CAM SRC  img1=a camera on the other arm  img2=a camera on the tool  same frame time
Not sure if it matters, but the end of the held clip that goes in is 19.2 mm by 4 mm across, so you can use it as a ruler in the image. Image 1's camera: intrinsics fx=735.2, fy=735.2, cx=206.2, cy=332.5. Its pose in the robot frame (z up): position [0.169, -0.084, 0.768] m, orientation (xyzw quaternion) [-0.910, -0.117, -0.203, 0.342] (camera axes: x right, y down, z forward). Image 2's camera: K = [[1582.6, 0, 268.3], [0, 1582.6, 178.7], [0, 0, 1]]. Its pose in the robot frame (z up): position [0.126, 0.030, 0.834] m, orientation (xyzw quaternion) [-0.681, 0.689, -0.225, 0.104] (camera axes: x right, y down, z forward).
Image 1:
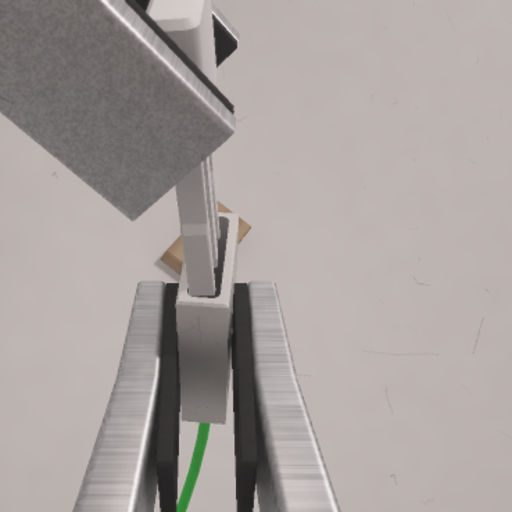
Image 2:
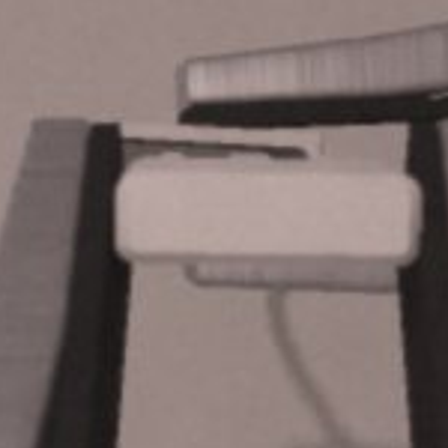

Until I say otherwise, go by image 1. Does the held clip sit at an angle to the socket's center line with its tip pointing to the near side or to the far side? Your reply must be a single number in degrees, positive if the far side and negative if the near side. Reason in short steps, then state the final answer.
If it were straight, the held clip would be seen about 48° from end-on
It's seen about 55° from end-on
Its back end leans 55 - 48 = 7° to the far side, so its tip points to the near side
=> -7
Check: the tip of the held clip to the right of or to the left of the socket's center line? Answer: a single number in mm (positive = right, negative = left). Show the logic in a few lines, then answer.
Tip at (205, 263), socket at (209, 254)
Gap along the axis ≈ 1.5 mm
Pushed straight in, it lands at (205, 269)
Its miss has a component of 3.9 px left
Scale that way ≈ 5.99 px/mm
Offset = 3.9 / 5.99 = 0.7 mm
=> -0.7
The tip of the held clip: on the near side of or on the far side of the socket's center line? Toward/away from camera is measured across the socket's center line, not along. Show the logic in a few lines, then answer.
Tip at (205, 263), socket at (209, 254)
Gap along the axis ≈ 1.5 mm
Pushed straight in, it lands at (205, 269)
Its miss has a component of 15.0 px to the near side
Scale that way ≈ 4.05 px/mm
Offset = 15.0 / 4.05 = 3.7 mm
=> Near side
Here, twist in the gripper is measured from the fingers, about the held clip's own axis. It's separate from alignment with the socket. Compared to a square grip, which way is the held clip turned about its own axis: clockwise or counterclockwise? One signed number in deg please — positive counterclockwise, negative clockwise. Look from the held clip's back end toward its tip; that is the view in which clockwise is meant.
-1
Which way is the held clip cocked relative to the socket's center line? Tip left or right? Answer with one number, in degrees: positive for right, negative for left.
+5
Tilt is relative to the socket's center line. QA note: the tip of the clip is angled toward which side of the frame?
Right
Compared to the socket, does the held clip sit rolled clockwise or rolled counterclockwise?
Counterclockwise
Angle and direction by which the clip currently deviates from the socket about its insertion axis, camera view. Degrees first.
3° counterclockwise
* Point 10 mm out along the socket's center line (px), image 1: (209, 207)
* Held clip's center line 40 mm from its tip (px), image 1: (178, 8)
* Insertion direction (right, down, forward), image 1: [0.00, 0.67, 0.74]
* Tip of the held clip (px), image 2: (247, 172)
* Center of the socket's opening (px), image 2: (209, 168)
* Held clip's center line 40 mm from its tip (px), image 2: (268, 217)
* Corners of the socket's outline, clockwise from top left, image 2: (110, 136), (309, 147), (306, 199), (108, 189)
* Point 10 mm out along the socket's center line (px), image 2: (223, 167)
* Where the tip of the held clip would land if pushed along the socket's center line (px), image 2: (245, 172)
